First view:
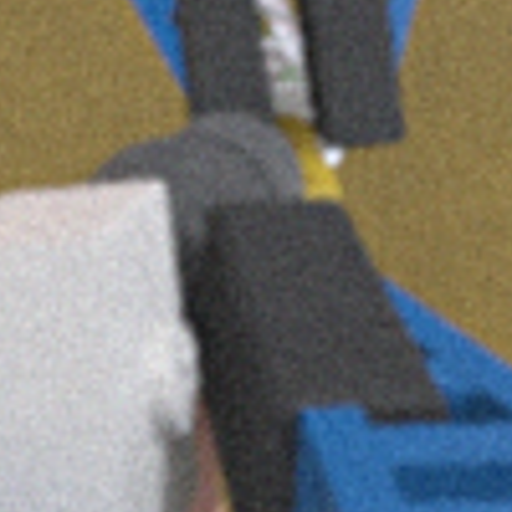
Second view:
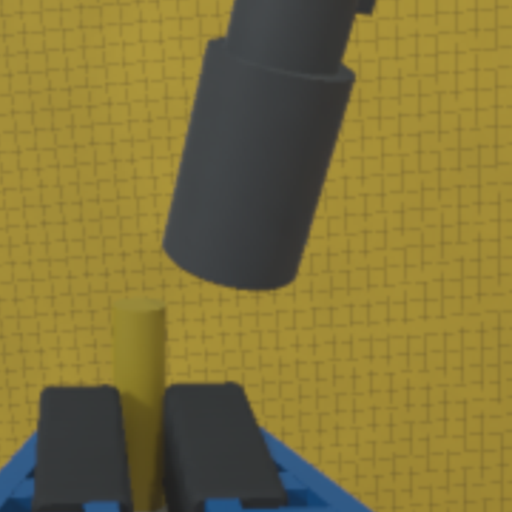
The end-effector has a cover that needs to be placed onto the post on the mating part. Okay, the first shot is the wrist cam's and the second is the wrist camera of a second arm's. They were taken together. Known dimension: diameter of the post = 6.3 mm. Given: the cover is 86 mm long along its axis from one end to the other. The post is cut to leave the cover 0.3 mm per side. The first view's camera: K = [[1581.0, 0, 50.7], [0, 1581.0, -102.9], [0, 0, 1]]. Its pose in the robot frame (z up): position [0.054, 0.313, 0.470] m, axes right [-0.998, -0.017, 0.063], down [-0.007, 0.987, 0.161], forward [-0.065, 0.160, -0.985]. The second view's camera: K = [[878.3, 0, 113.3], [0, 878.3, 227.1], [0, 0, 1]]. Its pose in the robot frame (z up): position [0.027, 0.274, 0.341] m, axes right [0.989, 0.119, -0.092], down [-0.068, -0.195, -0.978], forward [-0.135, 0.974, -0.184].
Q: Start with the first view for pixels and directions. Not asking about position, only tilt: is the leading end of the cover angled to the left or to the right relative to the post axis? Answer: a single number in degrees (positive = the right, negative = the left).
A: 8
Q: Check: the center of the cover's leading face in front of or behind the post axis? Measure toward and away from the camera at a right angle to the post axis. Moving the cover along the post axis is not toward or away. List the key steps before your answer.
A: The first view: leading end at (230, 185), post at (318, 215)
The second view: leading end at (228, 258), post at (139, 304)
Let g be the gap along the axis, d the offset away from the first view's camera, and s the offset to the right in the first view
s ≈ -7.7 mm
In the first view it looks -5.7 mm out along the axis: 0.4 g + 0.91 d + 0.05 s = -5.7
In the second view it looks 4.8 mm out along the axis: 0.97 g + 0.24 d - 0.06 s = 4.8
Solving: g = 6.6 mm, d = -8.8 mm
So: in front
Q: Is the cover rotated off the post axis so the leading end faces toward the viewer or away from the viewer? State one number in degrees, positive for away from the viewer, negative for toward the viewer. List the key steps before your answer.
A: Leading end at (230, 185)
50 mm back along its center line: (144, 286)
If it were straight, that would be at (296, 451)
The difference has a component of 184.5 px toward the viewer
At about 13.39 px/mm, that's 184.5 / 13.39 = 13.8 mm
Its back end leans asin(13.8 / 50) = 16° that way, so its leading end points away from the viewer
So: 16
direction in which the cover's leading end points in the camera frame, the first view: [0.23, 0.04, 0.97]
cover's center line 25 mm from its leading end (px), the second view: (289, 26)
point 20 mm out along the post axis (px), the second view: (139, 130)
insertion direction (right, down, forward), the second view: [0.01, 0.99, 0.16]
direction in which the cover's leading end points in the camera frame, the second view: [-0.18, 0.90, 0.39]
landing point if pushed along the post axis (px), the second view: (227, 319)
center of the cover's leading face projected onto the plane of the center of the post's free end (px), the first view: (224, 161)
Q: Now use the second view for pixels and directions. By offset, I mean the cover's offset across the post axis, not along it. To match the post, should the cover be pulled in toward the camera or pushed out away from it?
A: Pushed out
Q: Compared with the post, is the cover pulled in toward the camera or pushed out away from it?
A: Pulled in
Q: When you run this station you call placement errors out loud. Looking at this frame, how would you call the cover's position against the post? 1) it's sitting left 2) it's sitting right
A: 2
